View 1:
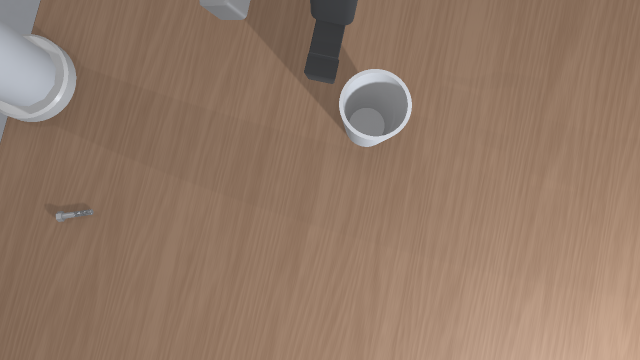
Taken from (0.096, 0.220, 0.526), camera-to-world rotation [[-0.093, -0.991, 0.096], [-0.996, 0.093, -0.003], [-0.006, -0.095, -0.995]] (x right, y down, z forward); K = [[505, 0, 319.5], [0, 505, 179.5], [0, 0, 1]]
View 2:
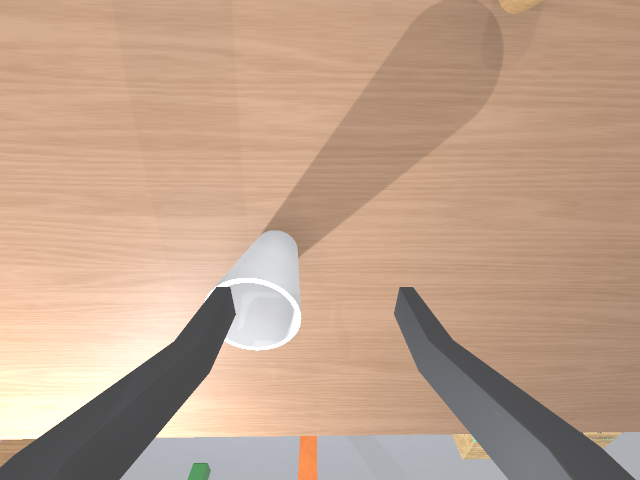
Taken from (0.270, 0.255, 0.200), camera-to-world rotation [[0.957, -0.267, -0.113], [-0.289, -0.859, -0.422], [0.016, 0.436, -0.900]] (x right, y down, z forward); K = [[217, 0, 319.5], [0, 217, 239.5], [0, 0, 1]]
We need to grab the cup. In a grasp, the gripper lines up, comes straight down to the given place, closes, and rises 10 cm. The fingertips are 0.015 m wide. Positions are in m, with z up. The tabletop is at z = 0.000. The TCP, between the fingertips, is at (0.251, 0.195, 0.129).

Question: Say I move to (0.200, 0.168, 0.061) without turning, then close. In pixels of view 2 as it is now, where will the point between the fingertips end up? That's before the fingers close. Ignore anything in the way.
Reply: (263, 282)

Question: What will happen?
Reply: It's held firmly, and lifts cleanly.

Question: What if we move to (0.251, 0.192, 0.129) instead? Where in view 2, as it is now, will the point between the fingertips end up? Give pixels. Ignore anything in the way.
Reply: (317, 305)

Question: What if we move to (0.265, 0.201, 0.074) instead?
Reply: (332, 229)

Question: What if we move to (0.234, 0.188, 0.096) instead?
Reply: (289, 278)

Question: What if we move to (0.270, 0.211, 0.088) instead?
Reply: (340, 221)

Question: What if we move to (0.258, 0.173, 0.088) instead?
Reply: (336, 279)

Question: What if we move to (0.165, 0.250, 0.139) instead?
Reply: (2, 258)

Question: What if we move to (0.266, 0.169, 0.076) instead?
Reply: (347, 271)

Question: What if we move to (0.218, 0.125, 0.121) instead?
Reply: (297, 389)
